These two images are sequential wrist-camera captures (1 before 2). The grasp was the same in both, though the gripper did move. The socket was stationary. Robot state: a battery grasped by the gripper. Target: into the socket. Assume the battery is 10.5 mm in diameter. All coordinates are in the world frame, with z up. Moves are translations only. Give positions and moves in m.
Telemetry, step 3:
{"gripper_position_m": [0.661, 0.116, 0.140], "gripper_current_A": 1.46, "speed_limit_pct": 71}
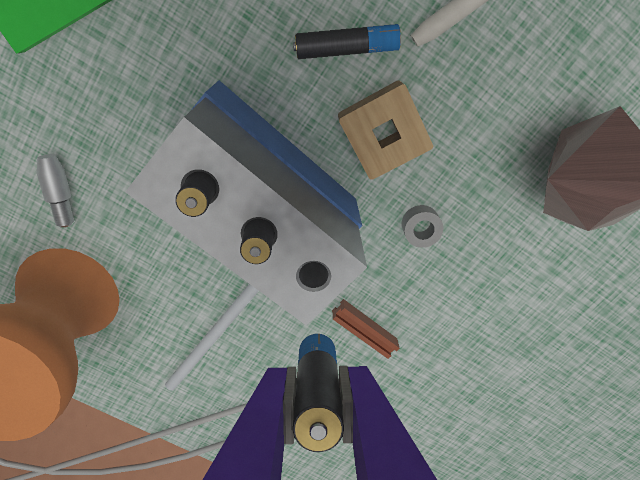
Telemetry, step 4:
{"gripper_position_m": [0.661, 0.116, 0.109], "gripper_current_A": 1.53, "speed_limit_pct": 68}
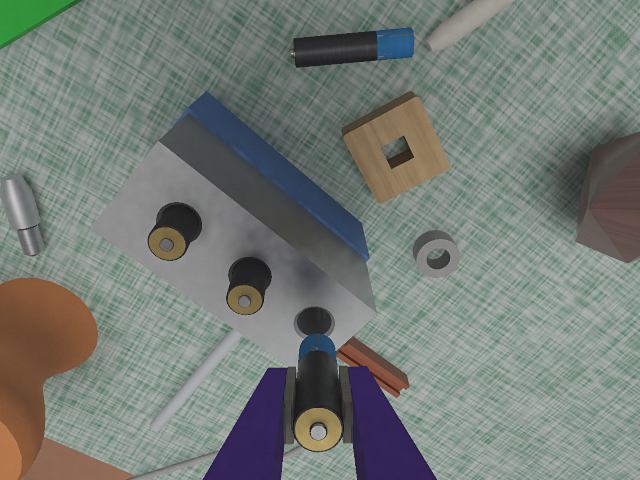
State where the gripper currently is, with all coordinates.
[0.661, 0.116, 0.109]
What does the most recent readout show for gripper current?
1.53 A
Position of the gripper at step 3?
[0.661, 0.116, 0.140]
